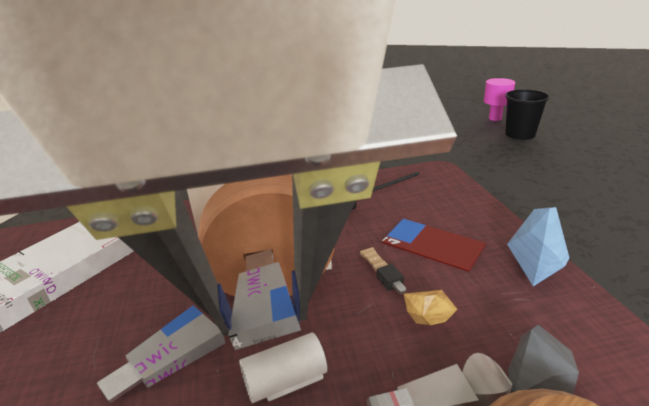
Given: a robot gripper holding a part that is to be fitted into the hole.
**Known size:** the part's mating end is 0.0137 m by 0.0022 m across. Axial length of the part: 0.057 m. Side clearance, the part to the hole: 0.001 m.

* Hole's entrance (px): [258, 254]
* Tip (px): [259, 254]
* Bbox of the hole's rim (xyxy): [243, 249, 273, 260]
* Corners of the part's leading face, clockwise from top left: [246, 256], [270, 249], [271, 252], [247, 259]
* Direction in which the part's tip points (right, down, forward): [-0.17, -0.47, 0.87]
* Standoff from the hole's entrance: 1.7 mm
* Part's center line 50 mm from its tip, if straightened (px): [268, 322]
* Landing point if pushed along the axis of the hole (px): [259, 252]

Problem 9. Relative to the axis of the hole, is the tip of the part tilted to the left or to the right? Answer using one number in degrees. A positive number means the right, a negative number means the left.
1.9

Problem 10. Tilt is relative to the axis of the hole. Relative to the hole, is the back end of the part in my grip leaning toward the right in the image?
No

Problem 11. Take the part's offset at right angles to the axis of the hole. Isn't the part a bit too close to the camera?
Yes

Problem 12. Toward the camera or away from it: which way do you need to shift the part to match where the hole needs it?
Away

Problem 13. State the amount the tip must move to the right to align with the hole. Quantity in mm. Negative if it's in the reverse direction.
-0.5

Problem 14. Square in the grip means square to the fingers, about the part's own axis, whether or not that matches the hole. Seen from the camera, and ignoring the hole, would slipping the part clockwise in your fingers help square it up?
Yes

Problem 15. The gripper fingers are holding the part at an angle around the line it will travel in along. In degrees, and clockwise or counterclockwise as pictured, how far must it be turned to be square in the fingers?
9.6 degrees, clockwise

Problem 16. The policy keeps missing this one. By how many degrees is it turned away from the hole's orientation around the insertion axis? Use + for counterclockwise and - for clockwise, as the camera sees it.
9.6°
